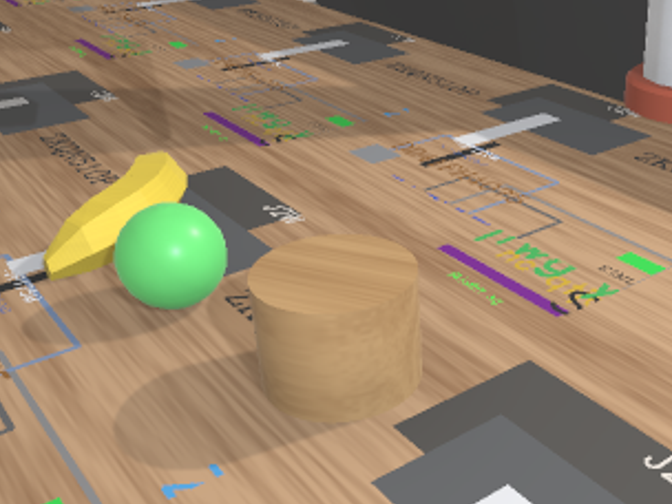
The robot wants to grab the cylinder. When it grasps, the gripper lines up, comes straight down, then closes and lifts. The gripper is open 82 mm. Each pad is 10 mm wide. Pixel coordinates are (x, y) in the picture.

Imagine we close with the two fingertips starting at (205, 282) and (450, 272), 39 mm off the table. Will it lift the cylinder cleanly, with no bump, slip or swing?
Yes.
